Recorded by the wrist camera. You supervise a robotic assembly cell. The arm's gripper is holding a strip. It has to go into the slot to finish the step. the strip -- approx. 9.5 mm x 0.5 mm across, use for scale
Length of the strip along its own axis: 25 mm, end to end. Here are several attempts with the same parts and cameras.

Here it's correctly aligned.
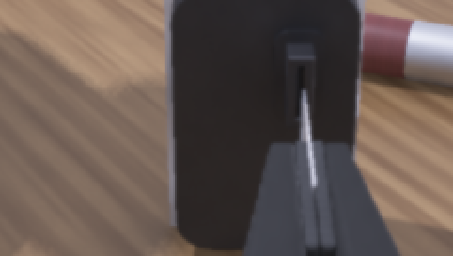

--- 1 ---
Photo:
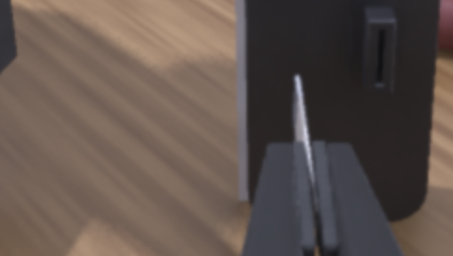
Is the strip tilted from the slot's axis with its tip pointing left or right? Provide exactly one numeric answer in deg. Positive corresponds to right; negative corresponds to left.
0
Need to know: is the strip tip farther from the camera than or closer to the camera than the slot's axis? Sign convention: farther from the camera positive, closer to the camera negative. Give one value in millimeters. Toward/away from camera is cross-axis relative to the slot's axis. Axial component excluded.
+1
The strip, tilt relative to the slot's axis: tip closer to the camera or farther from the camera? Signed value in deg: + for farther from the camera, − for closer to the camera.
-20
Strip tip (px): [295, 95]
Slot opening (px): [380, 58]
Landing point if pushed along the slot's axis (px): [294, 78]
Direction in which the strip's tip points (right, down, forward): [-0.07, -0.71, 0.71]

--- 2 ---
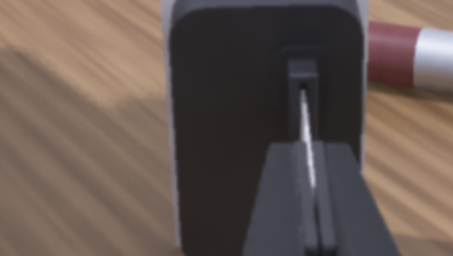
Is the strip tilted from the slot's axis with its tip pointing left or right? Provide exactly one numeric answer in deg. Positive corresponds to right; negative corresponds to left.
0
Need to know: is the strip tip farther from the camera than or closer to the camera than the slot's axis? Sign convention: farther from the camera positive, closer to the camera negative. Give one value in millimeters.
0
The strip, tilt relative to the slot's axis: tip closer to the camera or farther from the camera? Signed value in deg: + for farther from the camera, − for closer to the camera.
0
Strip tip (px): [302, 115]
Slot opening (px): [303, 111]
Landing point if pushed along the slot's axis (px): [302, 111]
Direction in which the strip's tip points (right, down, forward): [0.00, -0.43, 0.90]

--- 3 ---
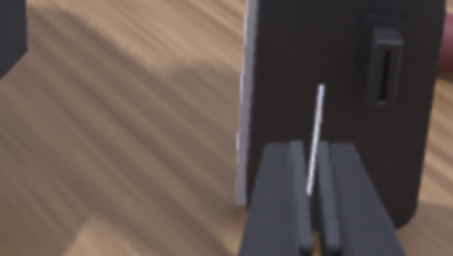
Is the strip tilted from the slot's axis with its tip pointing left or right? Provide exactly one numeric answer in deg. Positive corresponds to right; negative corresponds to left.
+9
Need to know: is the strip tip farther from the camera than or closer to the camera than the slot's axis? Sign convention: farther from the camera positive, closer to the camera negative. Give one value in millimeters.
-3
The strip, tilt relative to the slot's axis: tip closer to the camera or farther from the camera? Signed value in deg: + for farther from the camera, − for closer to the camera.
-5
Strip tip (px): [319, 109]
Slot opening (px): [385, 77]
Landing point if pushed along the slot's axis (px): [314, 73]
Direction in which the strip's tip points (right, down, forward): [0.14, -0.53, 0.84]
